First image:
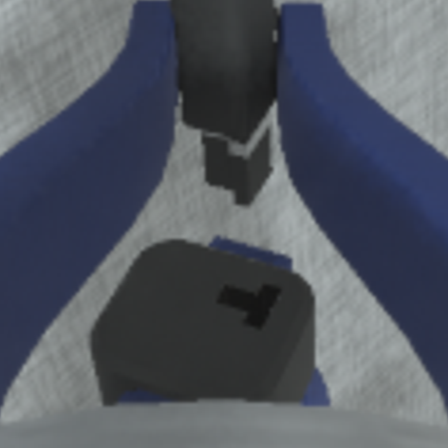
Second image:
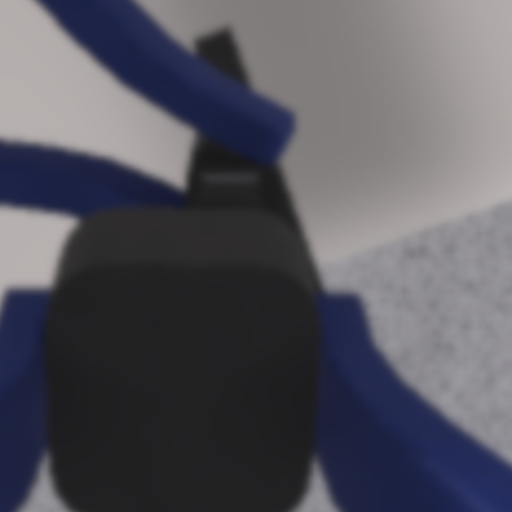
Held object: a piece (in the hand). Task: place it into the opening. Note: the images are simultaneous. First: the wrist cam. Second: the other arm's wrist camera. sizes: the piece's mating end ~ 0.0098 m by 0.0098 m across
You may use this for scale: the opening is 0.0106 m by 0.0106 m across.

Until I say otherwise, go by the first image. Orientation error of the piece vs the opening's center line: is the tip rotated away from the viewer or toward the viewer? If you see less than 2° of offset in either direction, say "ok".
Toward

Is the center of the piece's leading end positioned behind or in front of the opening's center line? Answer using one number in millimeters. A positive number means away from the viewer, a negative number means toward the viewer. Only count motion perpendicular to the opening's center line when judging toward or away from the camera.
+2

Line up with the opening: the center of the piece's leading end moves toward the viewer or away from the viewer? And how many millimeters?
Toward, 2 mm
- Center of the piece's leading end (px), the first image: (235, 184)
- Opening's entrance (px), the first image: (245, 299)
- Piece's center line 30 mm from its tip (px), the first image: (226, 43)
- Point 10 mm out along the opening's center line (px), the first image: (243, 265)
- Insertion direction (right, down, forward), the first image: [0.02, 0.76, 0.65]
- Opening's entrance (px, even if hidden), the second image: (224, 288)
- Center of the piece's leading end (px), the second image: (227, 227)
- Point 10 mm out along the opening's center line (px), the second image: (223, 263)
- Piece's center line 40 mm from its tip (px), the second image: (233, 164)
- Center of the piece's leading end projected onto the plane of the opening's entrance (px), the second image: (232, 296)
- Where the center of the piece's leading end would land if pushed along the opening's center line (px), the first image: (242, 294)
